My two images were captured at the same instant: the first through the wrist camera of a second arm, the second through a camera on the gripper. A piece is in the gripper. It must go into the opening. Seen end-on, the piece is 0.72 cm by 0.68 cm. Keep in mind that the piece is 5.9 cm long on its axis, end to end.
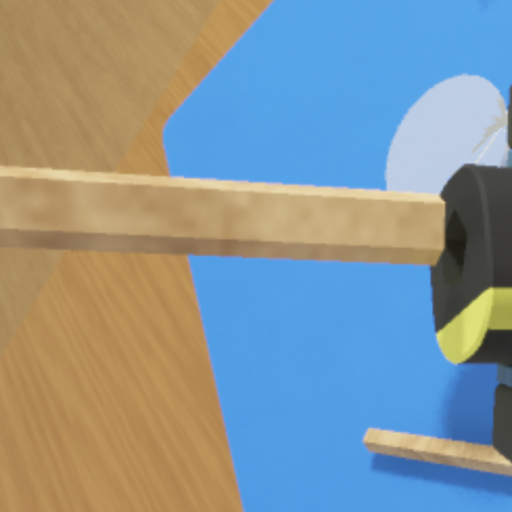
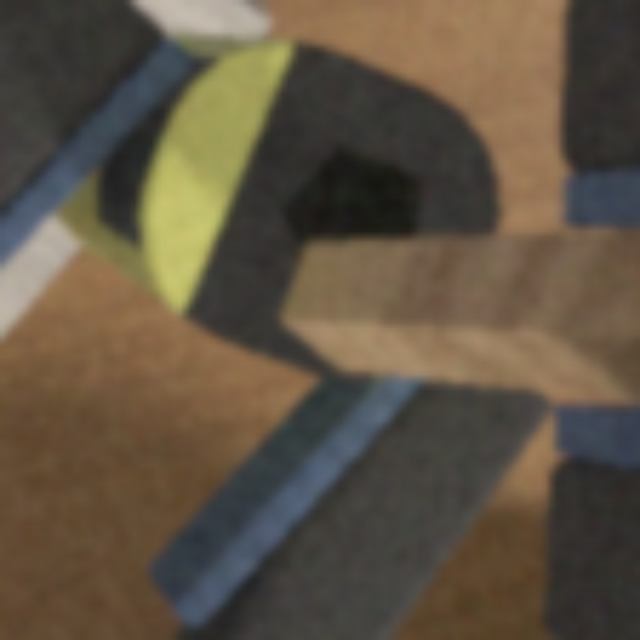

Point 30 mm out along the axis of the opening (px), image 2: (505, 270)
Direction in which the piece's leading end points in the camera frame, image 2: [-0.35, -0.01, 0.94]
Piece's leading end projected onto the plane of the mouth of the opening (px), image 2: (331, 294)
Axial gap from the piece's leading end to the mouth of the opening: 3 mm
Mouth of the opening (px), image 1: (453, 249)
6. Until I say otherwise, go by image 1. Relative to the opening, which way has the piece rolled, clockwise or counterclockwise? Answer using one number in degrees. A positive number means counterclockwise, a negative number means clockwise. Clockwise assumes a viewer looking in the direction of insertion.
18
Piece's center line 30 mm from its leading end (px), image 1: (110, 211)
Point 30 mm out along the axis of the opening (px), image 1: (143, 232)
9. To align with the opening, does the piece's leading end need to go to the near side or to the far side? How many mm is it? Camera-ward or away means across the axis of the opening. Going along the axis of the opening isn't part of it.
Far side, 4 mm
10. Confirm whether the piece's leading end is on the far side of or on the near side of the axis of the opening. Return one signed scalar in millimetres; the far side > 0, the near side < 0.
-4
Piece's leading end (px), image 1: (438, 228)
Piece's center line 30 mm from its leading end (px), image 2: (549, 306)
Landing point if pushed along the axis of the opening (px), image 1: (468, 230)
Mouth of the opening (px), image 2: (357, 217)
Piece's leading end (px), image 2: (343, 300)
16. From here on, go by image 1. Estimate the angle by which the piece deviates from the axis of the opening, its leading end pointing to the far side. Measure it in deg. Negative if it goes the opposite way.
-8
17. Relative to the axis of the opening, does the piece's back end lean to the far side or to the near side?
Far side
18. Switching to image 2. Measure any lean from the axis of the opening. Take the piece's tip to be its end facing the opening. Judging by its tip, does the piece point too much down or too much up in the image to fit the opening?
down
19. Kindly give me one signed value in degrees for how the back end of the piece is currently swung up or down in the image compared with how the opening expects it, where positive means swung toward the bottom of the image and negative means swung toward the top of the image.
-6°
